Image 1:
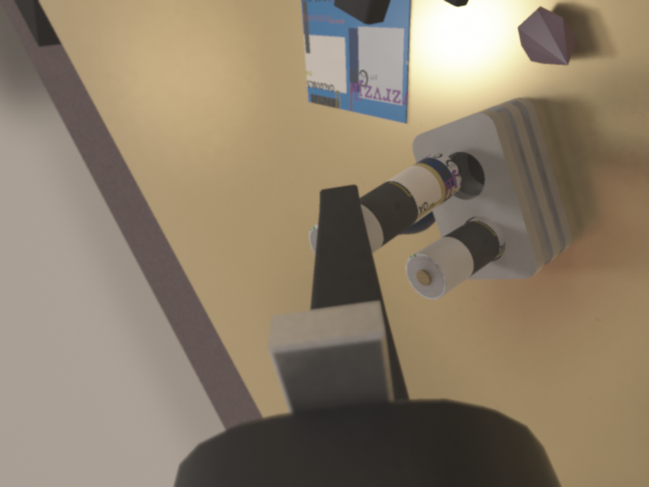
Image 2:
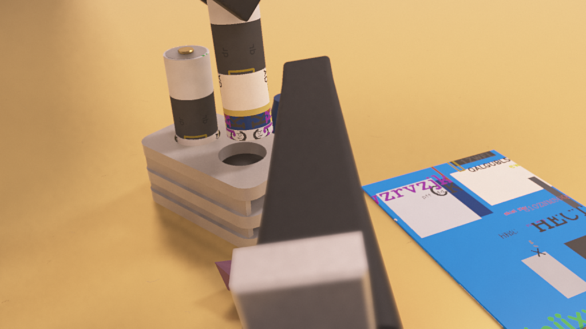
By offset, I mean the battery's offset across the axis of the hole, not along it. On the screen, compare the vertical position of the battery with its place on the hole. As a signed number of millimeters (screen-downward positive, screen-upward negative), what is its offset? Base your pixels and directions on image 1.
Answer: -4.6 mm

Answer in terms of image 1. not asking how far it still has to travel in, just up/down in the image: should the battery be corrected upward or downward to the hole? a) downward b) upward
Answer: a

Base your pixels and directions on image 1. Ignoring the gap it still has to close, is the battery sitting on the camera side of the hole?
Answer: No

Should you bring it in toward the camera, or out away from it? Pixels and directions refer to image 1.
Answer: In toward the camera

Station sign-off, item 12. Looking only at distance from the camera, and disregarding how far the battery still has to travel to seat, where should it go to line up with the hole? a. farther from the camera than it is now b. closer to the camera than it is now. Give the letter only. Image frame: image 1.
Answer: b

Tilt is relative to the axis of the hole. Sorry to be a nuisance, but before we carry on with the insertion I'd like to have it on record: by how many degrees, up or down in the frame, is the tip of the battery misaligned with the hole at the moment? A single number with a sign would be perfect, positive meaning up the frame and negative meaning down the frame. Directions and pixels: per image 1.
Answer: +6°

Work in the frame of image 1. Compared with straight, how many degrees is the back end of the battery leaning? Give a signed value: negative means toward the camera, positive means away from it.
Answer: +4°
